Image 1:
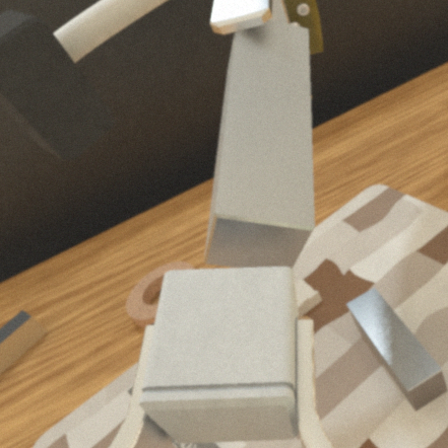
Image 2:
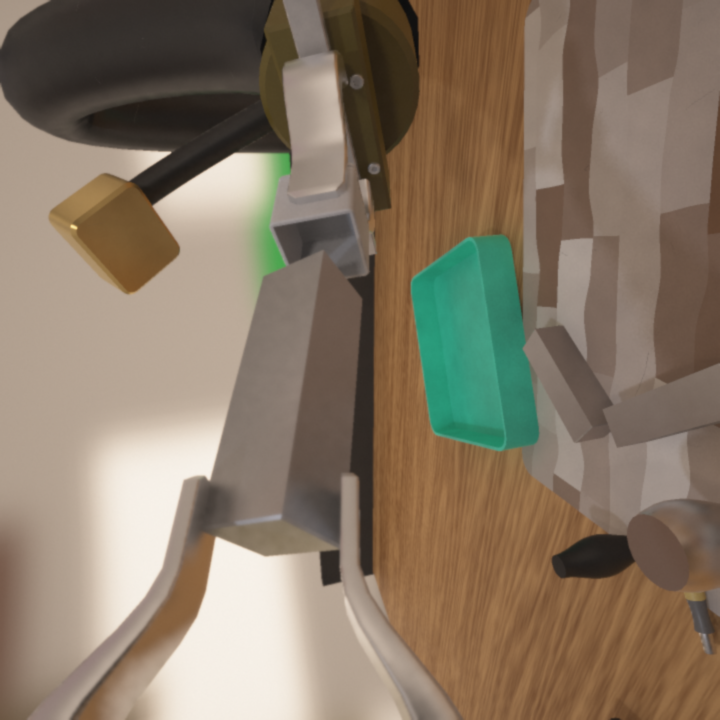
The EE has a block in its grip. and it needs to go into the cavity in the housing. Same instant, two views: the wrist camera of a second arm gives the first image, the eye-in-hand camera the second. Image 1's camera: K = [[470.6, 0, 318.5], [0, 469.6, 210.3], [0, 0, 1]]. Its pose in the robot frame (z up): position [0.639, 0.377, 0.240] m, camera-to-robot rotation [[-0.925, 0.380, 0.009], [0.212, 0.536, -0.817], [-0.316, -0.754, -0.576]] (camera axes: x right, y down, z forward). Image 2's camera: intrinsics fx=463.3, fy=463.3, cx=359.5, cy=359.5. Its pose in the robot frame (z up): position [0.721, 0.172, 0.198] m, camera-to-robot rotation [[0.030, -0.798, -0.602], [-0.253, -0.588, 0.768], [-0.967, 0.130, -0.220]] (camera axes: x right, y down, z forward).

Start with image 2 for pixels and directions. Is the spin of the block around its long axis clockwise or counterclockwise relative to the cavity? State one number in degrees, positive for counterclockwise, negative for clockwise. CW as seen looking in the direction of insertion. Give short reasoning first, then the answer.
Across its tip, its midline runs from (287, 297) to (342, 274)
Matched to the cavity, that would run from (282, 290) to (346, 282)
So it's rolled about 18° counterclockwise
So: 18

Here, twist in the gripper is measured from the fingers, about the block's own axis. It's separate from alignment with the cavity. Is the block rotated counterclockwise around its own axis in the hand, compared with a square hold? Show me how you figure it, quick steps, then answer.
Across its tip, its midline runs from (287, 297) to (342, 274)
Square in the fingers, that would run from (280, 285) to (347, 287)
So it's rolled about 30° counterclockwise
So: yes

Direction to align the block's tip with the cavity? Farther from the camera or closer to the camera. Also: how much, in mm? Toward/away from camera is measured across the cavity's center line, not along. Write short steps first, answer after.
Image 2: tip at (313, 286), cavity at (321, 251)
Image 1: tip at (256, 248), cavity at (237, 298)
Let g be the gap along the axis, d the offset away from image 2's camera, and s the offset to the right in image 2
s ≈ -1.3 mm
In image 2 it looks 10.3 mm out along the axis: 0.63 g + 0.77 d + 0.01 s = 10.3
In image 1 it looks 3.1 mm across the axis (right is positive): 0.86 d + 0.52 s = 3.1
Solving: g = 11.0 mm, d = 4.4 mm
So: 4.4 mm closer

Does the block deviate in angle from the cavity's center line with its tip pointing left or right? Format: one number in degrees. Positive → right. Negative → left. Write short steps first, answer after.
Tip at (313, 286)
50 mm back along its center line: (288, 439)
If it were straight, that would be at (299, 438)
The difference has a component of 10.5 px left
At about 4.42 px/mm, that's 10.5 / 4.42 = 2.4 mm
Its rear end leans asin(2.4 / 50) = 3° that way, so its tip points right
So: 3

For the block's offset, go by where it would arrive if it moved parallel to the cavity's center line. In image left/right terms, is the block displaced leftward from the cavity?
Yes

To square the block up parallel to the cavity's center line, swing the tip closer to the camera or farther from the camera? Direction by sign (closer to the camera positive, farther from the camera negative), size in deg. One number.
-1
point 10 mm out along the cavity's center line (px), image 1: (241, 258)
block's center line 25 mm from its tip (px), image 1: (260, 163)
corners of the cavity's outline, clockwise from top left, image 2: (272, 226), (349, 212), (365, 273), (297, 284)
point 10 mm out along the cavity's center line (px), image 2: (319, 273)
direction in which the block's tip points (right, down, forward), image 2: [0.06, -0.80, 0.60]
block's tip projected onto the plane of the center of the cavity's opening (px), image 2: (316, 262)
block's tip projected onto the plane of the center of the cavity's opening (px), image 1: (253, 291)
